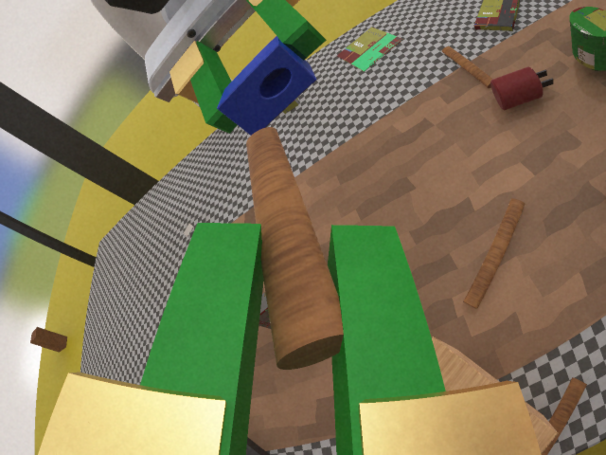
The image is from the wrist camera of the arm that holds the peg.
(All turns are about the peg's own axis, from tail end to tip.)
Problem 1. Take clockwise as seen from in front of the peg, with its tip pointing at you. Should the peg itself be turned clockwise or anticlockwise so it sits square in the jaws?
anticlockwise
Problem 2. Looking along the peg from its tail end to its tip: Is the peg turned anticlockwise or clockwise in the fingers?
anticlockwise
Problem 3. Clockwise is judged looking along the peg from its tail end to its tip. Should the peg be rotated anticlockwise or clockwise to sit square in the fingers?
clockwise
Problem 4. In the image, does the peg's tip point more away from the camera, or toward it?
away
